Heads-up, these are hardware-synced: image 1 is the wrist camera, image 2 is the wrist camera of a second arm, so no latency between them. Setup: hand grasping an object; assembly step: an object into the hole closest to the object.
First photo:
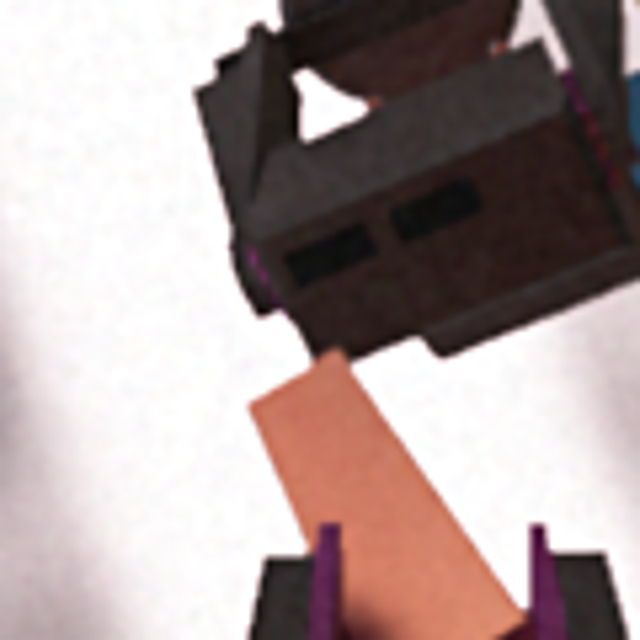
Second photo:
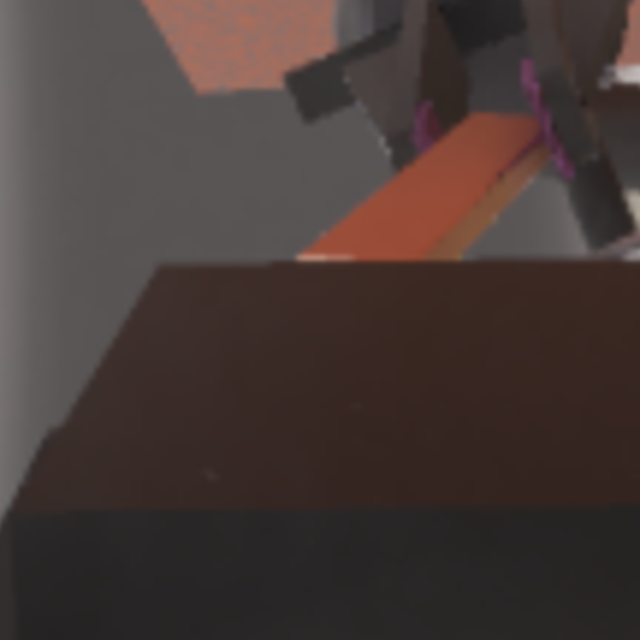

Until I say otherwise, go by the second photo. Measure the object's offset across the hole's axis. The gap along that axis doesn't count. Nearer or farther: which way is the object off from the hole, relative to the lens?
Farther

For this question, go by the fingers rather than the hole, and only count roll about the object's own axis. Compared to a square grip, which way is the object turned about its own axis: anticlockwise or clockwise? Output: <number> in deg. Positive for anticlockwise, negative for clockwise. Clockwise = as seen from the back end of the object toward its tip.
+25

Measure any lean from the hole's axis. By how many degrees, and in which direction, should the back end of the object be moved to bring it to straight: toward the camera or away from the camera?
4°, away from the camera

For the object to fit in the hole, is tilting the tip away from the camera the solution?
No

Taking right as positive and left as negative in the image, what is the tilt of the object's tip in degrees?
-15°
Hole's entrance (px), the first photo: (330, 255)
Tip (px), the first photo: (301, 394)
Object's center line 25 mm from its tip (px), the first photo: (342, 467)
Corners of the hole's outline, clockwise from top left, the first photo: (281, 255), (363, 219), (380, 255), (298, 289)
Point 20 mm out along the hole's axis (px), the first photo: (324, 301)
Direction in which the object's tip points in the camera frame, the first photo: [-0.19, -0.08, 0.98]
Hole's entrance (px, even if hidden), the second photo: (306, 477)
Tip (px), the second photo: (353, 284)
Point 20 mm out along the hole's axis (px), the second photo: (328, 386)
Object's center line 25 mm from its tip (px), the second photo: (418, 222)
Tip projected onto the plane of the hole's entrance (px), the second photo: (302, 495)
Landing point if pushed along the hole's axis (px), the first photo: (324, 247)

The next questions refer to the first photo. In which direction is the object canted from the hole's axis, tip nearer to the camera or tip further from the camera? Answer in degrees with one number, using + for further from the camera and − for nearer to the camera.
+8

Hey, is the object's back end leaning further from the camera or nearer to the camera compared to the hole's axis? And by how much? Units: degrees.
8° nearer
